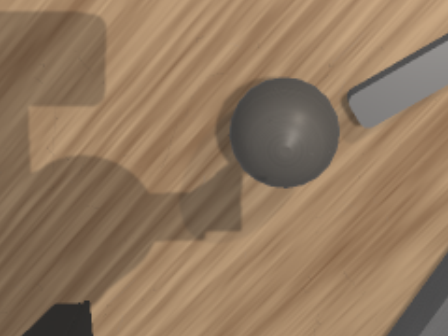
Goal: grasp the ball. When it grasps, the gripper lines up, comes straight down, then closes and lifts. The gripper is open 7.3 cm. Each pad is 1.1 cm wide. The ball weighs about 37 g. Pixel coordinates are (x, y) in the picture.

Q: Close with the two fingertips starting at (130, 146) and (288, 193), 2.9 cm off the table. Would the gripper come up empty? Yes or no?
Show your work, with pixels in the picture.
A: Way in: a finger hits the ball at (292, 186).
Answer: Yes
